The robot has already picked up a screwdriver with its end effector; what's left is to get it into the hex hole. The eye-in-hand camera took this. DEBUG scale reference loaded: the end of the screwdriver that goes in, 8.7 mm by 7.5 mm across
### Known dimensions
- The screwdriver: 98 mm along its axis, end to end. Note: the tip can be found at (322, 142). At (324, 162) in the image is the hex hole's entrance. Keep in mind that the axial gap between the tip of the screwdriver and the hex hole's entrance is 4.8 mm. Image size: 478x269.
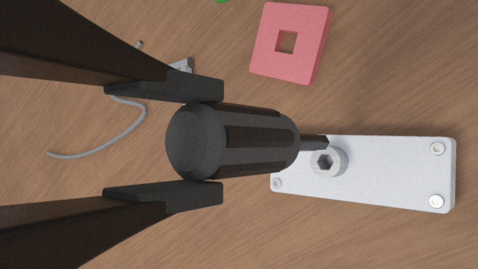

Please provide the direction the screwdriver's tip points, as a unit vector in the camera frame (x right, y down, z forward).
[0.61, 0.02, 0.79]
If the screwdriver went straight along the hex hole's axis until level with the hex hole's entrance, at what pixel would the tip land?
(326, 142)
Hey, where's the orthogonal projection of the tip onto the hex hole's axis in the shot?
(320, 162)
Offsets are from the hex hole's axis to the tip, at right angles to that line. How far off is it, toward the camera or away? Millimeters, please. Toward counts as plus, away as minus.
+1.4 mm
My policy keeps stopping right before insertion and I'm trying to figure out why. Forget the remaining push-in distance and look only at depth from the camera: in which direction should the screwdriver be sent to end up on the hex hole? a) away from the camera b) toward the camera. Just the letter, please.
a
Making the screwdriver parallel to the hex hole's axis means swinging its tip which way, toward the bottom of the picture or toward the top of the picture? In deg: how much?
0°
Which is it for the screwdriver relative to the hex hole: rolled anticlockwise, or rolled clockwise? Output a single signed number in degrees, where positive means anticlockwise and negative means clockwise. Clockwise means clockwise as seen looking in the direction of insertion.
1
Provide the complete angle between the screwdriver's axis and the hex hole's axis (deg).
0°
